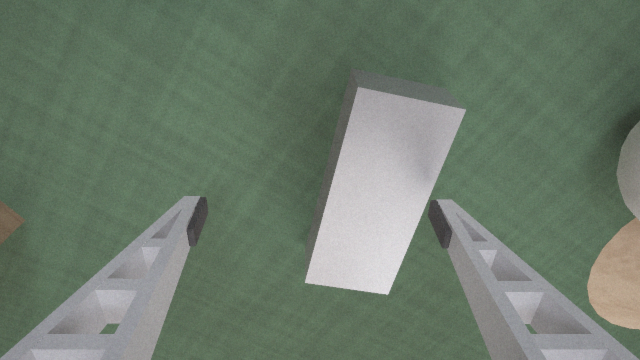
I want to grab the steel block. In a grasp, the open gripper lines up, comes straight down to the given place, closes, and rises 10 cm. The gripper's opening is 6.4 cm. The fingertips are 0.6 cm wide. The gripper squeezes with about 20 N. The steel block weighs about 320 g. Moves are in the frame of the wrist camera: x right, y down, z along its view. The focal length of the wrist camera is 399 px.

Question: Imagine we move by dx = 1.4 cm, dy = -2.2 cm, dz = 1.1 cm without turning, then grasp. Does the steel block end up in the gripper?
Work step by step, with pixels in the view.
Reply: Open fingertips: [263, 130] and [464, 134]
Their height above the table: 0.6 cm
Way in: clear.
The fingers overlap it by 1.3 cm from their tips.
Width at the pads: 3.0 cm
Once gripped, the pads press on it head-on.
Weight: about 320 g
Center of mass: [371, 191], 2.0 cm horizontally from the middle of where it's gripped
The pads can hold that.
Answer: Yes.

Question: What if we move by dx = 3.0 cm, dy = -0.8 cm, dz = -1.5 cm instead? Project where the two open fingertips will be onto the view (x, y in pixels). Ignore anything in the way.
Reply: [310, 174] and [562, 178]

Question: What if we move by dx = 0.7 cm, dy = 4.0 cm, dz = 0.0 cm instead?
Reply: [230, 342] and [451, 342]
